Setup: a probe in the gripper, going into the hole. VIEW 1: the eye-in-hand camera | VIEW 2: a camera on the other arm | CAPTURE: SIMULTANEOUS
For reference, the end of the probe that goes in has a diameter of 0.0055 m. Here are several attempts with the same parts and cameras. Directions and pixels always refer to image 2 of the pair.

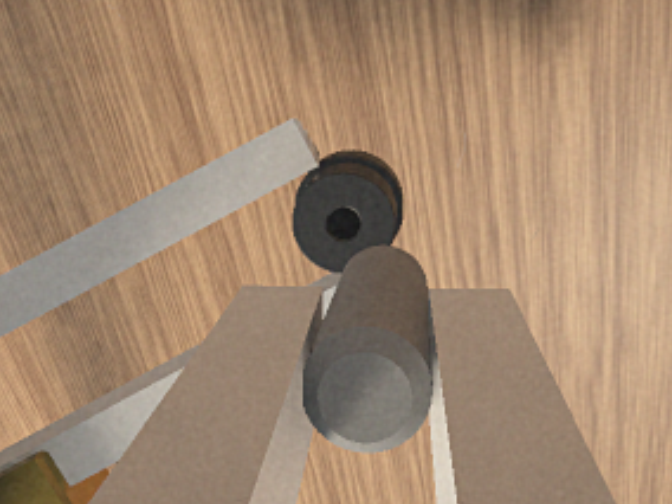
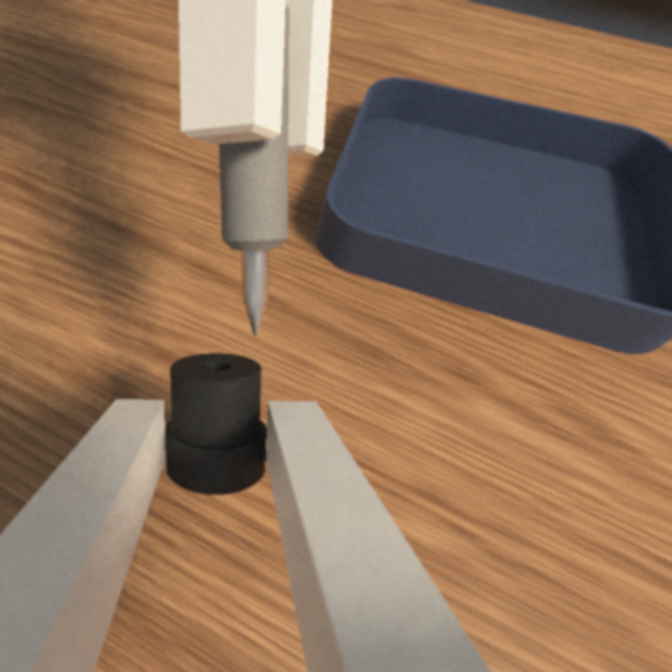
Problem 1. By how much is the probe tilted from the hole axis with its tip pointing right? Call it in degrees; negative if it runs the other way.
2.1

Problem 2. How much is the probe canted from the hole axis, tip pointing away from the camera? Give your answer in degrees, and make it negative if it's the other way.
0.5

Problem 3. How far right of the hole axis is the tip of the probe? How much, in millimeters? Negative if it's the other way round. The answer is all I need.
8

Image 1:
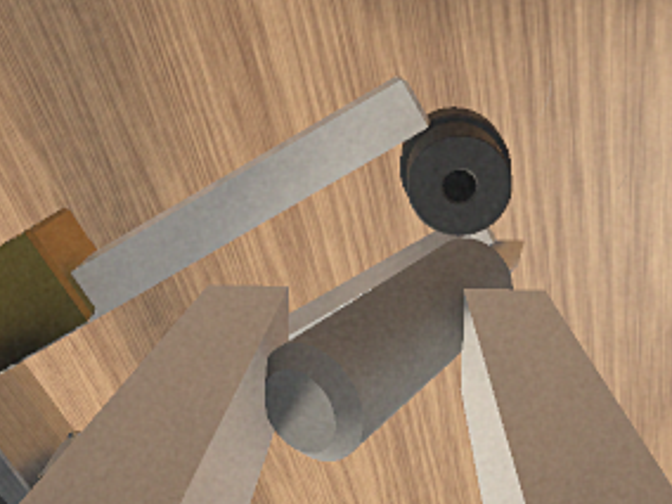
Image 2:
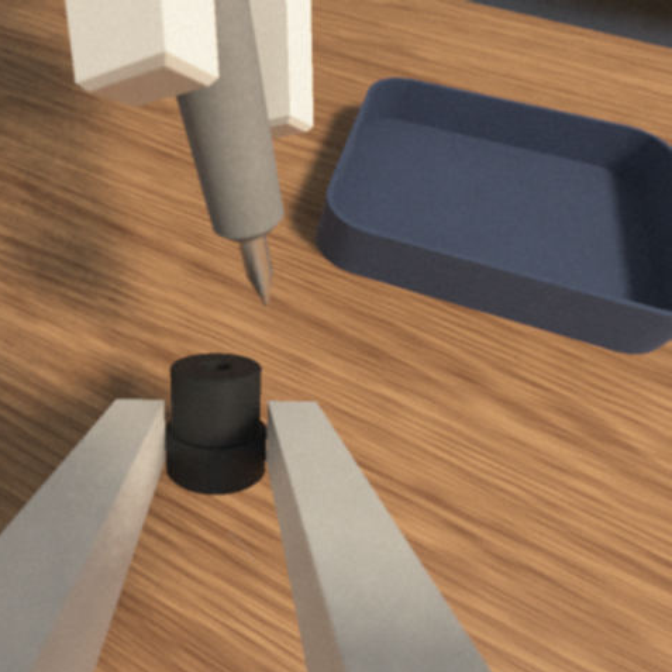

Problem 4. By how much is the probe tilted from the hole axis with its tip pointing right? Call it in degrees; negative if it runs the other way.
12.7

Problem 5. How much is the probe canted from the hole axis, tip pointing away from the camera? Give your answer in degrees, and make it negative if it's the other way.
26.8

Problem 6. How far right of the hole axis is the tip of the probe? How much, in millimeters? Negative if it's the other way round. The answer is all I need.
10

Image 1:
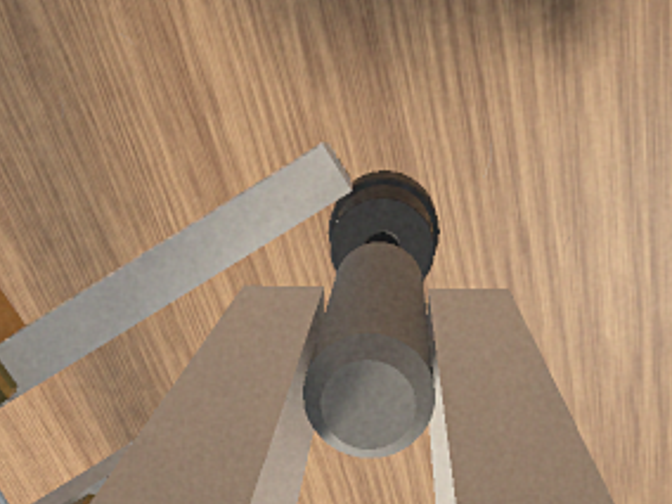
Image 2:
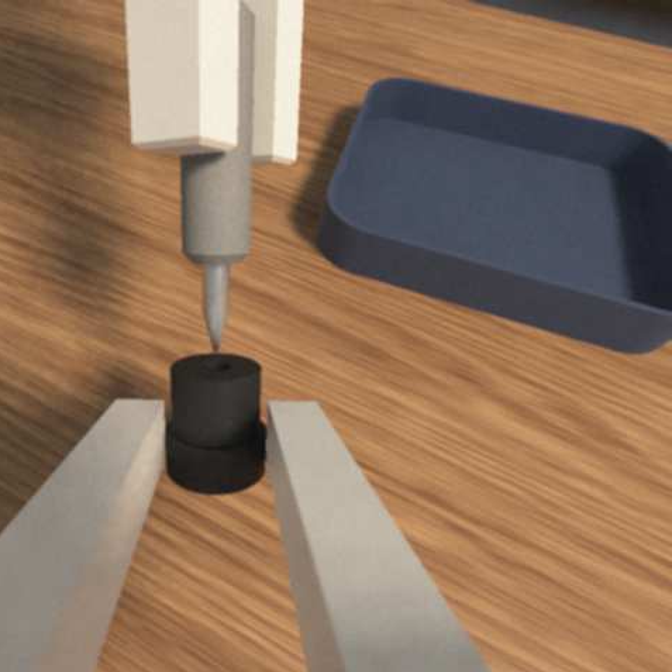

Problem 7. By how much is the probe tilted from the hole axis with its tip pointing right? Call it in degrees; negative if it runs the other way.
0.0

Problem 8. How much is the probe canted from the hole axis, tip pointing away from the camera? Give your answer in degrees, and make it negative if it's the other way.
0.0

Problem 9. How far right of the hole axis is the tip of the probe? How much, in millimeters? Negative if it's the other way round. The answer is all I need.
0

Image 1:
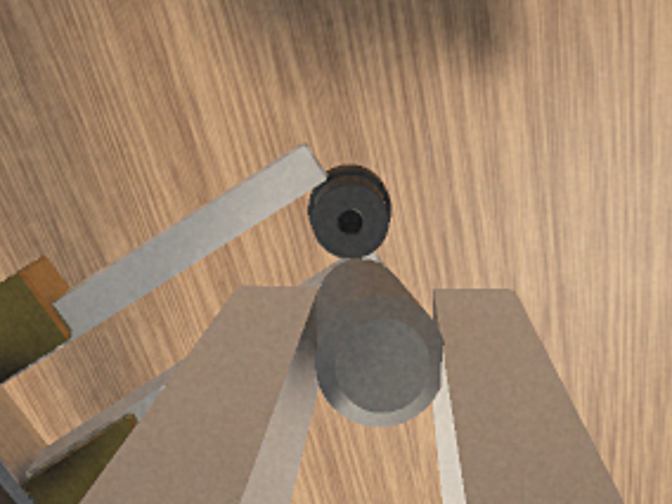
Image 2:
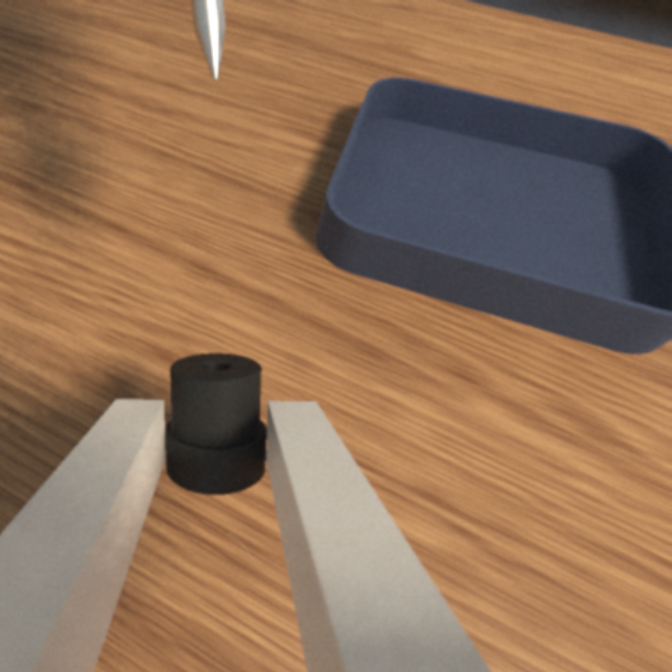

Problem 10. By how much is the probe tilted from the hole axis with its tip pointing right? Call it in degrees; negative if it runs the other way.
7.1

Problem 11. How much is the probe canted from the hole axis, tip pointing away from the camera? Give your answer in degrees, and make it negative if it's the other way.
-6.5

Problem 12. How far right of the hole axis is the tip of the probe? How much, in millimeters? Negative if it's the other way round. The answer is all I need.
0

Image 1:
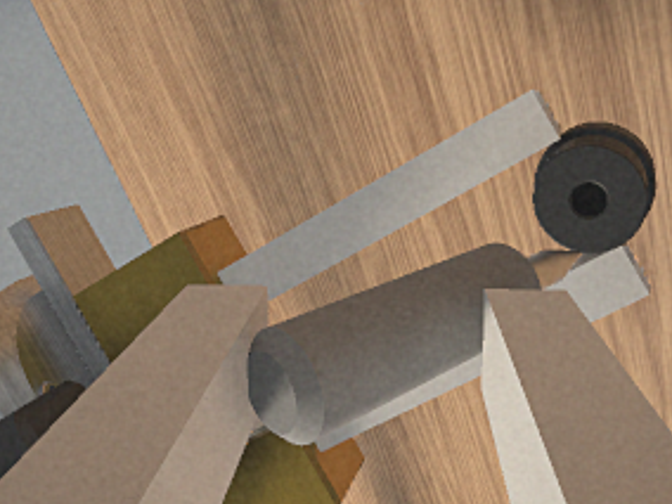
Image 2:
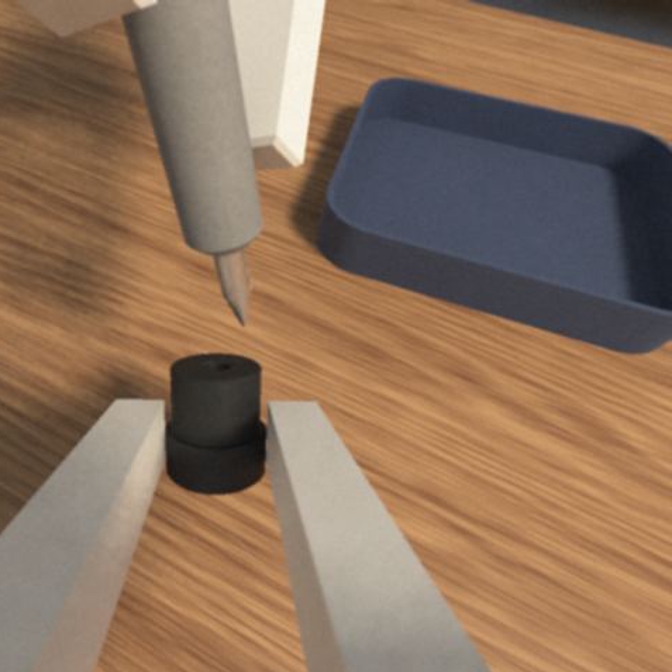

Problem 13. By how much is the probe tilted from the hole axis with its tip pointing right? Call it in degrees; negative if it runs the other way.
11.3

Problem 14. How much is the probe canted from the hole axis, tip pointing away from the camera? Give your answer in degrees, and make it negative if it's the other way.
25.2

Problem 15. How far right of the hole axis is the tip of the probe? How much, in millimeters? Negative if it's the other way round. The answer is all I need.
6
